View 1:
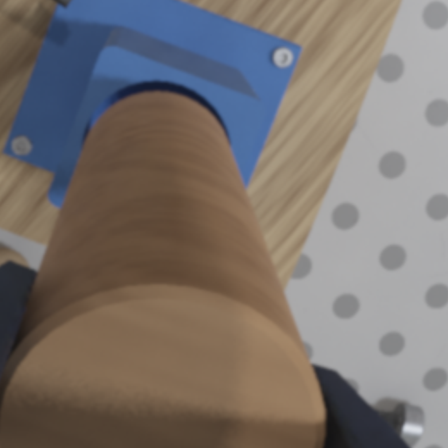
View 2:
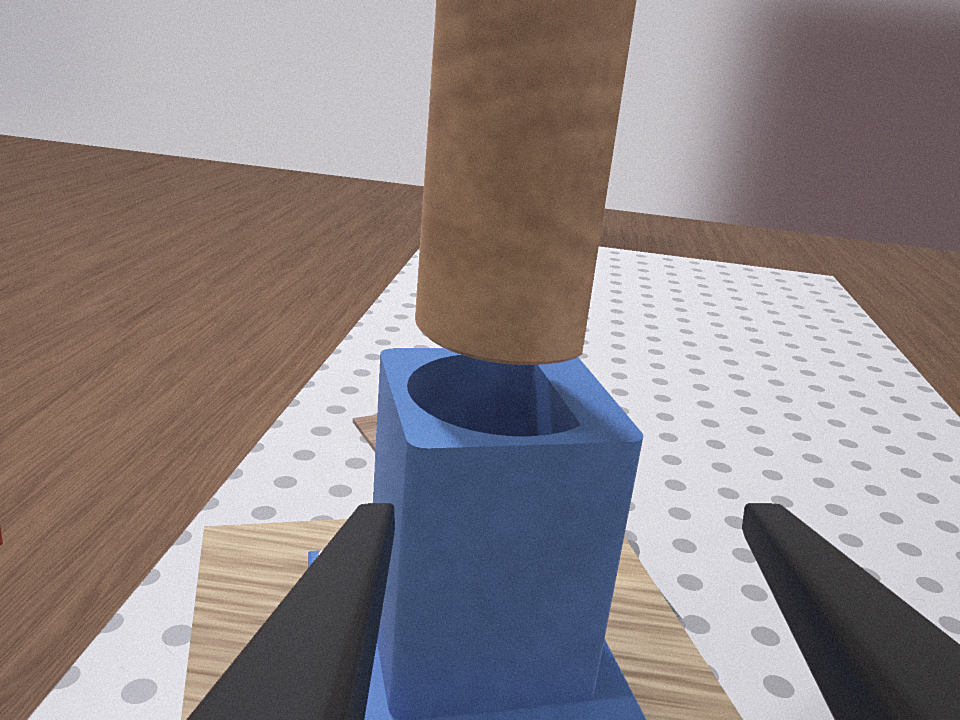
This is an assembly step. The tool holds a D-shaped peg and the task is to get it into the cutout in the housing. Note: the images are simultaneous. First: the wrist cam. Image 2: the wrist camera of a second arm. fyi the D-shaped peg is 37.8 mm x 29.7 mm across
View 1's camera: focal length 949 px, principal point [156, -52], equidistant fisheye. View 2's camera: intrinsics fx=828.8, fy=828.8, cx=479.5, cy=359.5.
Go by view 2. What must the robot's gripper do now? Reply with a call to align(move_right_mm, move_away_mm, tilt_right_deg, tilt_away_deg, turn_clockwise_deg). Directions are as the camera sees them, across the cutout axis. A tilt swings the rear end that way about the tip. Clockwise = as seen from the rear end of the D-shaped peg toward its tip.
align(0.5, 0.2, 0, 0, 0)

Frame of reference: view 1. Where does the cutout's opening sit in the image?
[156, 154]

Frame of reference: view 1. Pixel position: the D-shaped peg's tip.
[156, 164]

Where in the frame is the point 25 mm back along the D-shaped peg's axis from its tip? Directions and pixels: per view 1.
[156, 189]

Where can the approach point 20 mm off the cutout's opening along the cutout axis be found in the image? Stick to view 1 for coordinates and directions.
[156, 172]

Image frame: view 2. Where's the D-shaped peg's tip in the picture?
[506, 330]

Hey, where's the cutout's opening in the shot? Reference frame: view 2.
[502, 390]

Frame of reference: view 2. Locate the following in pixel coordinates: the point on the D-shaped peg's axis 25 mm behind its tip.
[520, 209]

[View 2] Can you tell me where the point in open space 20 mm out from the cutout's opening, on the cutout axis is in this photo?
[512, 301]

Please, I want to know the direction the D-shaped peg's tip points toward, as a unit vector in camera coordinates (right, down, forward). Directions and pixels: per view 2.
[-0.09, 0.92, 0.39]

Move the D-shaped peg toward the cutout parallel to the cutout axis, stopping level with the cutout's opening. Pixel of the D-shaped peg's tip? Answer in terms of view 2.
[499, 390]

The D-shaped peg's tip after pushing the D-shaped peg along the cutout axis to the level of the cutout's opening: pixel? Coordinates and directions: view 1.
[156, 152]

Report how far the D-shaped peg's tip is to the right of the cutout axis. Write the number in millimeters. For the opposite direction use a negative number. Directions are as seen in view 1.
0

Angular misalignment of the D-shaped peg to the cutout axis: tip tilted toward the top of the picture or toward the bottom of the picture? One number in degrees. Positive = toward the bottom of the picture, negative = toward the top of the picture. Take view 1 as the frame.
0
